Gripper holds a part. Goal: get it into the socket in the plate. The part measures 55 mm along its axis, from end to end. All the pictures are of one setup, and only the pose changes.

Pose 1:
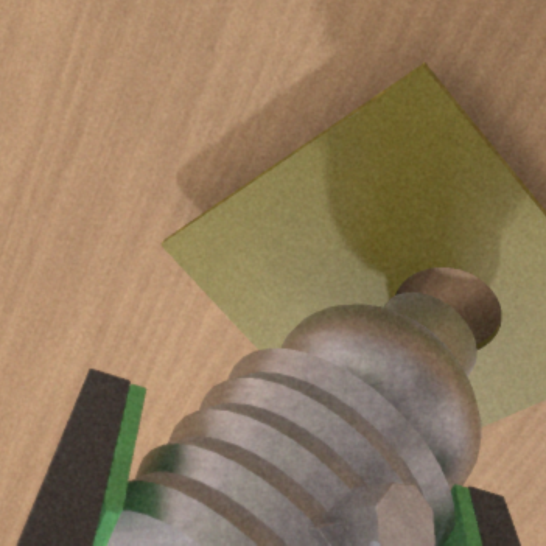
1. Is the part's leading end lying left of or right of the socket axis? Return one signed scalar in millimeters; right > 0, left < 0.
-2
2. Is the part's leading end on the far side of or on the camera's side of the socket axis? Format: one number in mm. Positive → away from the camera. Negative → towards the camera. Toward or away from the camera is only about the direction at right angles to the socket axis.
2
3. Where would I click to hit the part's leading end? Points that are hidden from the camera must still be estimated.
(430, 334)
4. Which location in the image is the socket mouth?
(446, 312)
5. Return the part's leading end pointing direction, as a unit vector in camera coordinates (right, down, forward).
[0.57, -0.44, 0.69]

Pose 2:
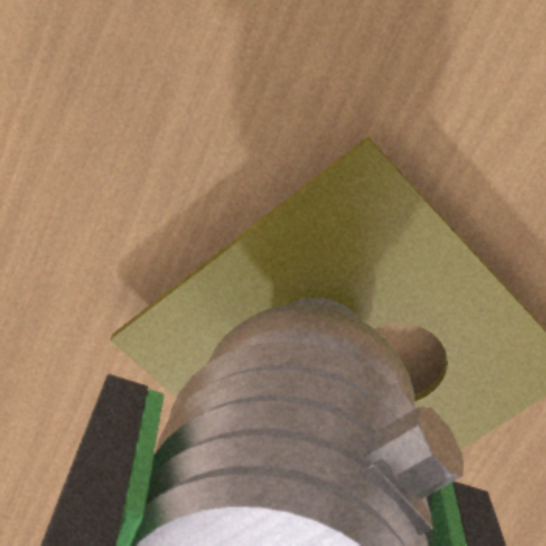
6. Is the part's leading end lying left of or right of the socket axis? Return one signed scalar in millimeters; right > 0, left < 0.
-12
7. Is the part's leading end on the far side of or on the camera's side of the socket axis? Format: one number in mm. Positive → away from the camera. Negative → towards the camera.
-8
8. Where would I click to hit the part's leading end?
(319, 338)
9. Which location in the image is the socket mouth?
(397, 365)
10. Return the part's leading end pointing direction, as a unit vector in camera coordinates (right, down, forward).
[0.14, -0.34, 0.93]

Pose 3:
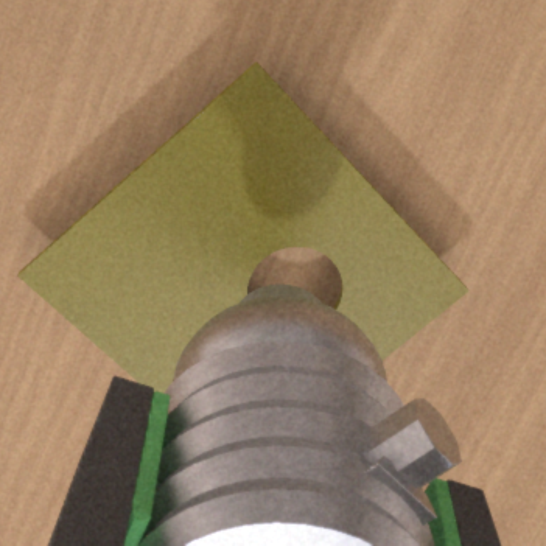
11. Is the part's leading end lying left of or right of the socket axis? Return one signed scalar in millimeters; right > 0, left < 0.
-3
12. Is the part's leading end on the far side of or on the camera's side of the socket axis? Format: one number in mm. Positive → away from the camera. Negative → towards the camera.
-2
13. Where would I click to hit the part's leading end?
(280, 324)
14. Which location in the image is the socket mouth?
(295, 290)
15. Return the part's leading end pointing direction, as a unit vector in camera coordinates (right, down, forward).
[0.00, -0.40, 0.92]

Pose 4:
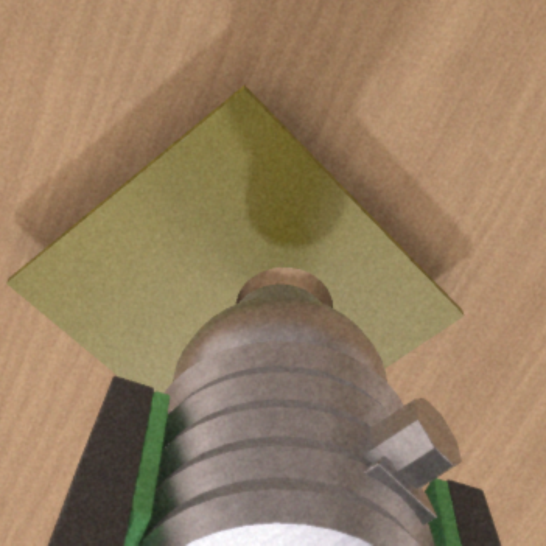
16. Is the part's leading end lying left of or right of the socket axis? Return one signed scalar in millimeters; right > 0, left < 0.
-1
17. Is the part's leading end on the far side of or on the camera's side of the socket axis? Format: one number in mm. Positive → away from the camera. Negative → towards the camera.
-4
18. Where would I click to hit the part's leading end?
(280, 324)
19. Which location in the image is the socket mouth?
(284, 308)
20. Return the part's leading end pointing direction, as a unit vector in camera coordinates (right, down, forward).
[0.00, -0.40, 0.92]

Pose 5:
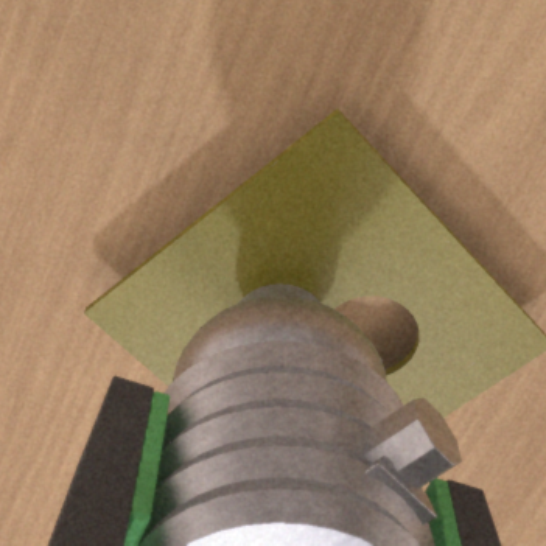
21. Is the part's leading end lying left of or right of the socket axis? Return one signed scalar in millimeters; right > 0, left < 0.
-14
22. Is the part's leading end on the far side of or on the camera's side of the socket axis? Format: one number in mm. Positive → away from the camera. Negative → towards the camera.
-7
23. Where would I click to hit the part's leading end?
(279, 324)
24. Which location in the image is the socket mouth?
(369, 338)
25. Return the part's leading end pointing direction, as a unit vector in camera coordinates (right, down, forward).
[0.00, -0.40, 0.92]

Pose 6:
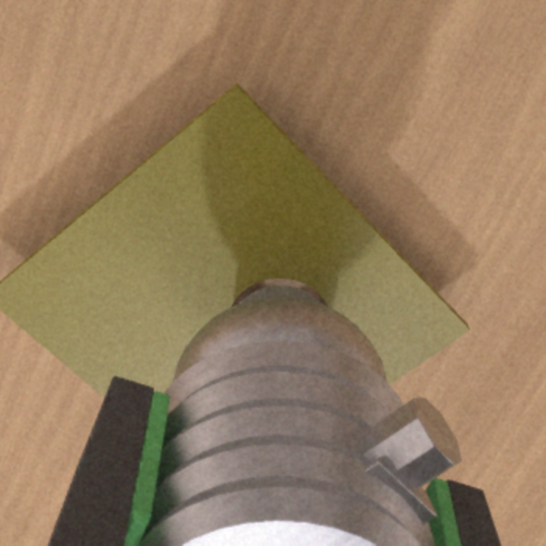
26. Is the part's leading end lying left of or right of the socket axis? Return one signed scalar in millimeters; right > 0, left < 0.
0
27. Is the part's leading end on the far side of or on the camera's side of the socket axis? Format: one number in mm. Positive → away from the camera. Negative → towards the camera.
0
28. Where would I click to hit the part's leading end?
(280, 325)
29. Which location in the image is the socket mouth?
(279, 322)
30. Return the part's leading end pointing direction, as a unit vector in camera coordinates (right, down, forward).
[0.00, -0.40, 0.92]

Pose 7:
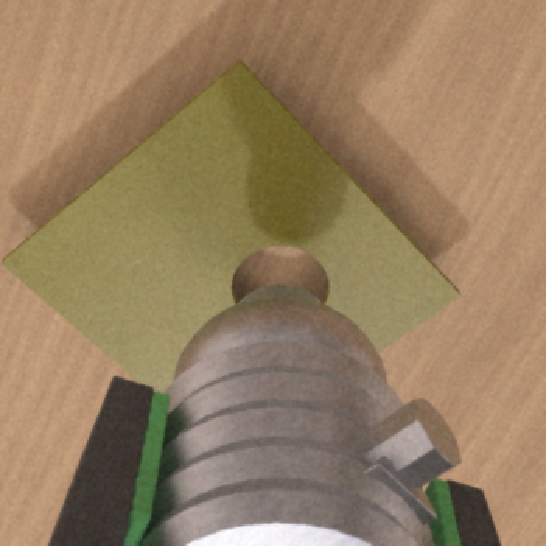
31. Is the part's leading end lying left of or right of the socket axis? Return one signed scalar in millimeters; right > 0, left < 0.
0
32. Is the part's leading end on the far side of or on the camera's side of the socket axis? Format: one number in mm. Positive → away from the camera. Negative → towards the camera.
0
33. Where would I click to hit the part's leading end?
(280, 324)
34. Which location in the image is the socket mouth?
(280, 288)
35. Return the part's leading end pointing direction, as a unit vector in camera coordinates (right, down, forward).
[0.00, -0.40, 0.92]

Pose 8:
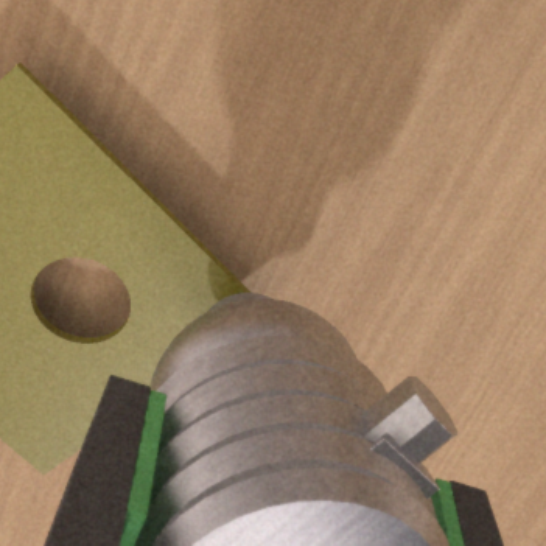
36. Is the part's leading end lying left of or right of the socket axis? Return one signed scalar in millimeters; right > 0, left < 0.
27
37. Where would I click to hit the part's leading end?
(245, 334)
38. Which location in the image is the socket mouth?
(80, 301)
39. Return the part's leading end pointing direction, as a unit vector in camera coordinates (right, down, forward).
[-0.14, -0.34, 0.93]
